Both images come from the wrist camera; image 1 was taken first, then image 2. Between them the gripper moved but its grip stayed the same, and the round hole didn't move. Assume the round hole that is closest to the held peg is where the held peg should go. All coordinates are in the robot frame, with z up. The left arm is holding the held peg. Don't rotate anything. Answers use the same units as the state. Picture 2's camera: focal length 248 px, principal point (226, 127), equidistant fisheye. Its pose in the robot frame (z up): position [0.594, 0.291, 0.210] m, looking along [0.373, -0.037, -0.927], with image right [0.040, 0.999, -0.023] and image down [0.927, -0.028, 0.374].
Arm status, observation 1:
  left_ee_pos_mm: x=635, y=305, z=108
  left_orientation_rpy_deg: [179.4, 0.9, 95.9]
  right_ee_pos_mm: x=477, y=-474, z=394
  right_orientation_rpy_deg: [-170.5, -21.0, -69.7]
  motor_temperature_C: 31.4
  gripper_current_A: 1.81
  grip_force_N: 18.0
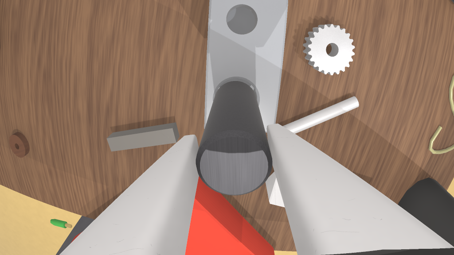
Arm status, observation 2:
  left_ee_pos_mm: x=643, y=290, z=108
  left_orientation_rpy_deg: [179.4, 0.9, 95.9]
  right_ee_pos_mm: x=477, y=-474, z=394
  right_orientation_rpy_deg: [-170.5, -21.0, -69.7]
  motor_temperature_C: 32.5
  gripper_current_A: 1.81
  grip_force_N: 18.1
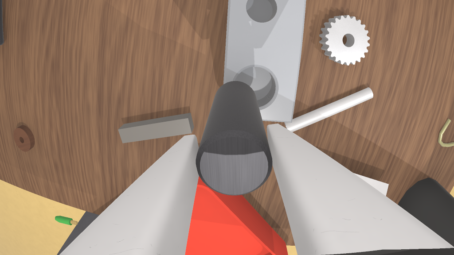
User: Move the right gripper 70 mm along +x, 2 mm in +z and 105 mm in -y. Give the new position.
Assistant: x=547, y=-579, z=396

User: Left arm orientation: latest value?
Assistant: [179.4, 0.9, 95.9]

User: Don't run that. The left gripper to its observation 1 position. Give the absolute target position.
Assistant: x=635, y=305, z=108
